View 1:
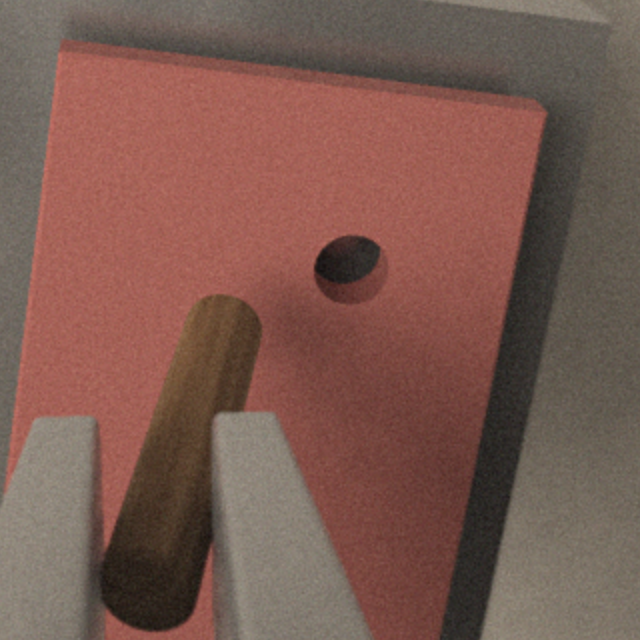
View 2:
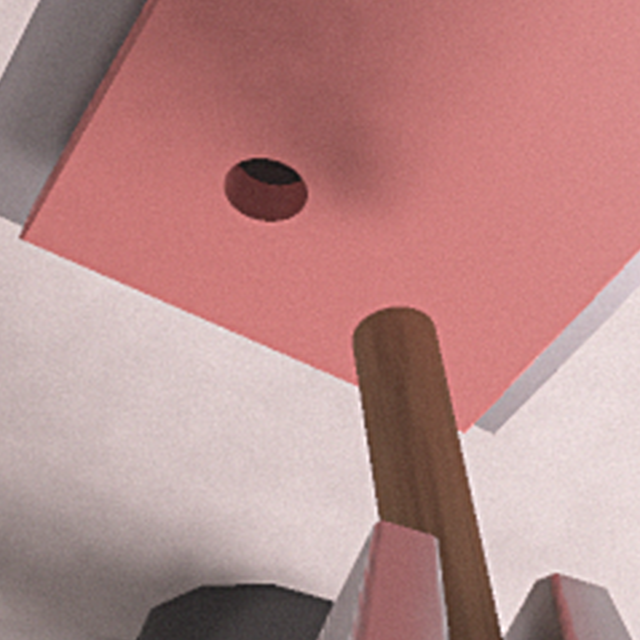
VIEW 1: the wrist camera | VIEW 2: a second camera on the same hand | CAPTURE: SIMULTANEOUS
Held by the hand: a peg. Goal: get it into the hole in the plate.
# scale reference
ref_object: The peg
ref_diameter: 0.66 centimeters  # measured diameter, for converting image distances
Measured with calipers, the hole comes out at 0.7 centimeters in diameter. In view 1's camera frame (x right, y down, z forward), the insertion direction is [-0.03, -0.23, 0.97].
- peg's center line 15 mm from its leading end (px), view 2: [421, 485]
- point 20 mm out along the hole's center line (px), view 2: [218, 374]
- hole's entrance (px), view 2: [265, 190]
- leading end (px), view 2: [393, 332]
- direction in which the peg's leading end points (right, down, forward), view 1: [0.18, -0.32, 0.93]
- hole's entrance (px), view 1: [351, 270]
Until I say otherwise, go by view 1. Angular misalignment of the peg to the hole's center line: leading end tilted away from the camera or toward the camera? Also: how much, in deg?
3° toward
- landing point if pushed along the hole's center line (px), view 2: [406, 237]
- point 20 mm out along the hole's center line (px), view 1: [387, 373]
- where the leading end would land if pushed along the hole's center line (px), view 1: [218, 273]
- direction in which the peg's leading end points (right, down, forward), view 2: [-0.17, -0.61, 0.78]
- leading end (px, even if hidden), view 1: [224, 325]
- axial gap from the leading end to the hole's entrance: 10.8 mm
